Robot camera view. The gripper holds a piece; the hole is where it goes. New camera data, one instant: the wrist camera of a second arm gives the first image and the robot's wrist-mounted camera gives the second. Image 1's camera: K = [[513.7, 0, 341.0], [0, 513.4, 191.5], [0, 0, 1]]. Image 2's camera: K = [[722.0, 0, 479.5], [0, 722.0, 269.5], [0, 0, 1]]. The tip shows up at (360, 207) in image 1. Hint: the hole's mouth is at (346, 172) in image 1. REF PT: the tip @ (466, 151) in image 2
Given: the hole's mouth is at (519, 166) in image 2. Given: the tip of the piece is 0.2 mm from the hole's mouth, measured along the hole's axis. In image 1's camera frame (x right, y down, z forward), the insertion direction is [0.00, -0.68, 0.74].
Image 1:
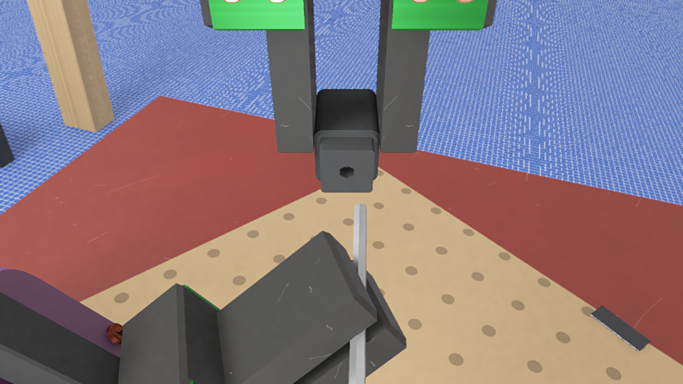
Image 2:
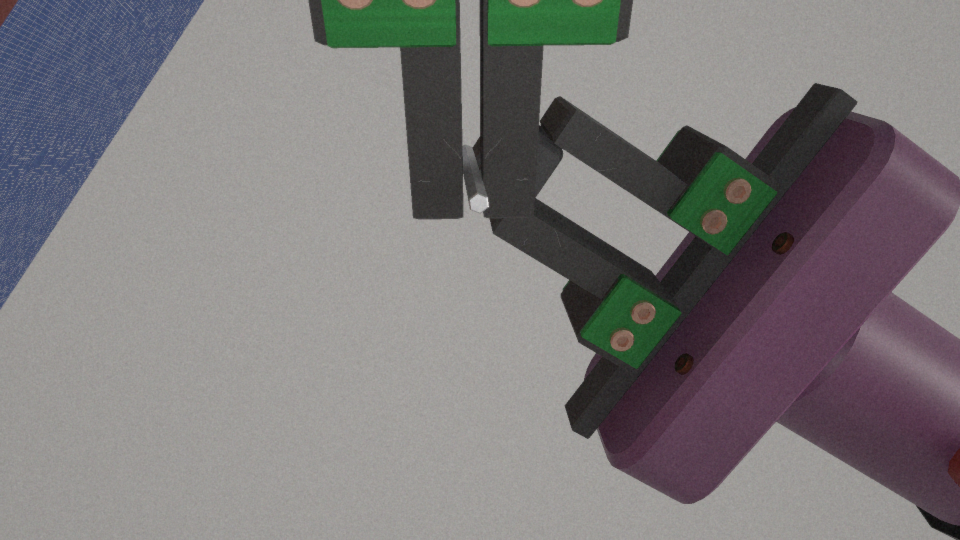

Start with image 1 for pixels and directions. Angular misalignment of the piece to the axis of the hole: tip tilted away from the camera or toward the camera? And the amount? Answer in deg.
away, 1°
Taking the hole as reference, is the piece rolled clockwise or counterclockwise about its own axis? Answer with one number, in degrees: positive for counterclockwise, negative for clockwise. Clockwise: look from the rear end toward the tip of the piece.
10
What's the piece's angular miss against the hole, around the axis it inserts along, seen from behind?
10 degrees counterclockwise
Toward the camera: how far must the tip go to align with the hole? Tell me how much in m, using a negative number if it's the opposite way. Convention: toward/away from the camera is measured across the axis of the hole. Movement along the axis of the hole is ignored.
0.0111
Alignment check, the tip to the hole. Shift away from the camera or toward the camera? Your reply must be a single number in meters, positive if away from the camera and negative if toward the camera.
-0.0111
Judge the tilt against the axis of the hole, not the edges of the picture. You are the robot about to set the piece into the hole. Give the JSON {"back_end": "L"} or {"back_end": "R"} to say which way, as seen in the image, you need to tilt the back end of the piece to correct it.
{"back_end": "R"}
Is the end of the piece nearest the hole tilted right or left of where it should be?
right
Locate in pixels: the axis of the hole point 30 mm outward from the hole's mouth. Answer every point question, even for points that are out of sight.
(348, 275)
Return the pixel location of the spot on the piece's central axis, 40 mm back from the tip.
(357, 353)
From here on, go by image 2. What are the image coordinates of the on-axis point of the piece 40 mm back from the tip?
(476, 193)
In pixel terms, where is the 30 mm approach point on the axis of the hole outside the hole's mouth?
(531, 201)
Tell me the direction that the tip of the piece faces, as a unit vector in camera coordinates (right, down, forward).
[-0.06, -0.31, 0.95]
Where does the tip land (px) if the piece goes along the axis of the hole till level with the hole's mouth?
(466, 151)
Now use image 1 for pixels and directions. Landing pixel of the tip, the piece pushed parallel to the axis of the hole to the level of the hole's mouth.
(360, 206)
